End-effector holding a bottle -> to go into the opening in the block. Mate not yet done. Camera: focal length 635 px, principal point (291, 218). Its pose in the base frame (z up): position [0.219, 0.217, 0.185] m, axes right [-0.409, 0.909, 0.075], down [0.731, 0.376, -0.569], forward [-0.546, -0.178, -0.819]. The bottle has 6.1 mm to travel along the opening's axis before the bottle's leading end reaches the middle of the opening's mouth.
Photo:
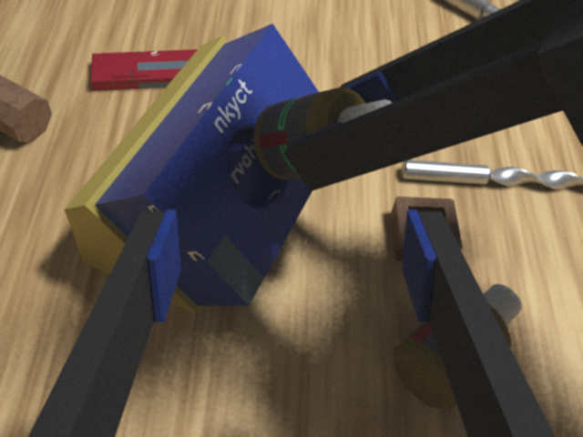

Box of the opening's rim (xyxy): [228, 126, 286, 206]
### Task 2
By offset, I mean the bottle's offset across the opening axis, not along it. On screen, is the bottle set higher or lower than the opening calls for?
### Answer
higher
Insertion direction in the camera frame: [-0.73, 0.09, 0.68]
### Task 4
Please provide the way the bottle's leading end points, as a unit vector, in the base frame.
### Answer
[-0.10, -0.73, -0.67]
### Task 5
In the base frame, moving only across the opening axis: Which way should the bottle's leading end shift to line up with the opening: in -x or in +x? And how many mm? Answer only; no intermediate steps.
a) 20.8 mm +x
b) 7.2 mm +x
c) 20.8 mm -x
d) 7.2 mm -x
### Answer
b
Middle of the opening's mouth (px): (258, 166)
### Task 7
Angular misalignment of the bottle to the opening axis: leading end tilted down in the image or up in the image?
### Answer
Up
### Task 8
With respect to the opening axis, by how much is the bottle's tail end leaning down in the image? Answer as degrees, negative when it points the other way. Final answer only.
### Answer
2
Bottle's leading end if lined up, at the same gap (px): (272, 163)
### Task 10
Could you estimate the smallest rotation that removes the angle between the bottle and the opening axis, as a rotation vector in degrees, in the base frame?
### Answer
[-1, -4, 4]
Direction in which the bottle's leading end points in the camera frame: [-0.68, 0.03, 0.73]
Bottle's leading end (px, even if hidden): (278, 142)
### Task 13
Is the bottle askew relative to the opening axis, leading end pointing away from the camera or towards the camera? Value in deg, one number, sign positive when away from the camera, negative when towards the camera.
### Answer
5
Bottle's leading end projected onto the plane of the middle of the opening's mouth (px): (264, 145)
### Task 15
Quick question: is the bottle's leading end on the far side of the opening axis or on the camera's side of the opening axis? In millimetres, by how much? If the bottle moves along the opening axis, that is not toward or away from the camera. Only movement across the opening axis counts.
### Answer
Far side, 4.8 mm
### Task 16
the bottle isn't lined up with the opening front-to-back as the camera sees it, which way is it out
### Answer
back, away from the camera
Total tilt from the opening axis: 6°
